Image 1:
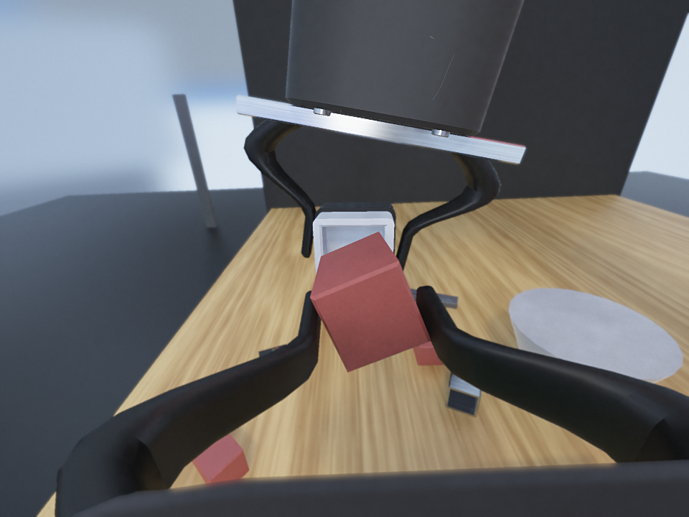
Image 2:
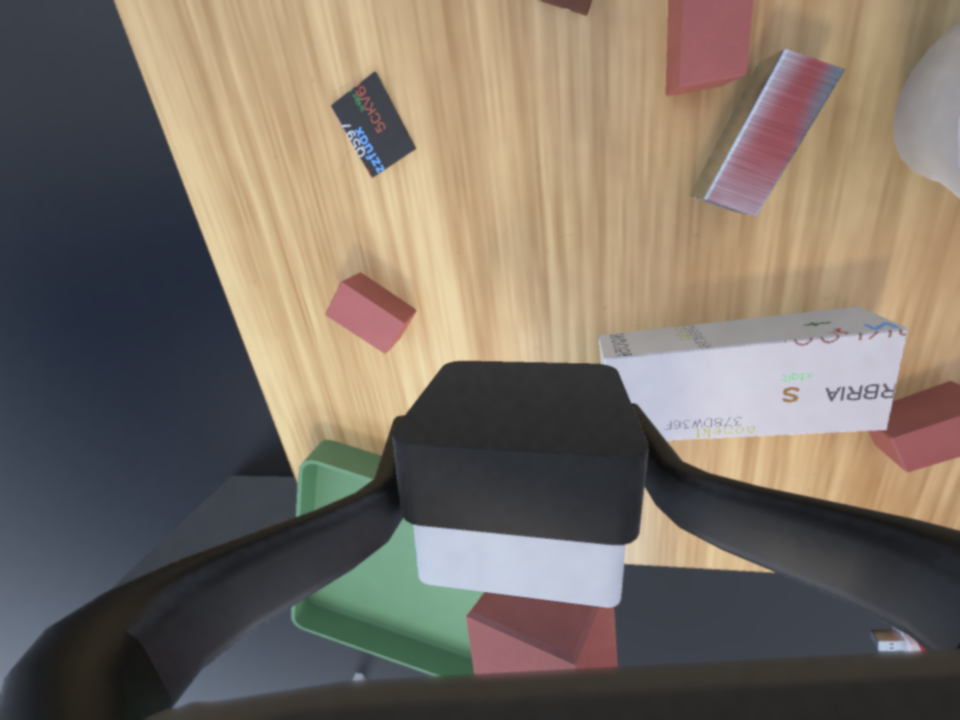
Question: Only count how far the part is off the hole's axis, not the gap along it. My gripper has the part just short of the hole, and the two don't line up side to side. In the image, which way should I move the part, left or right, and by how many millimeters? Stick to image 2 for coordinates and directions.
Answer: Left, 3 mm

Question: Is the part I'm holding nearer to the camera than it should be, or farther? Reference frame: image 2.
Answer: It's nearer than it should be.

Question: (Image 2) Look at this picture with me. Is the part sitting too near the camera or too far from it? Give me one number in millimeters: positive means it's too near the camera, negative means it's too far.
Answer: +1 mm

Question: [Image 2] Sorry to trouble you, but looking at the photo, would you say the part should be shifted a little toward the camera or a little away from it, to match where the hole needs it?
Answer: away

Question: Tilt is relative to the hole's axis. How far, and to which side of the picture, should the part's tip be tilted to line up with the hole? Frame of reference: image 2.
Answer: 5° to the right

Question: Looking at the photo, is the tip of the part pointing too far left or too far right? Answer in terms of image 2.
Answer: It's pointing too far left.

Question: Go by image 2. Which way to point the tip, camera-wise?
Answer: Toward the camera.
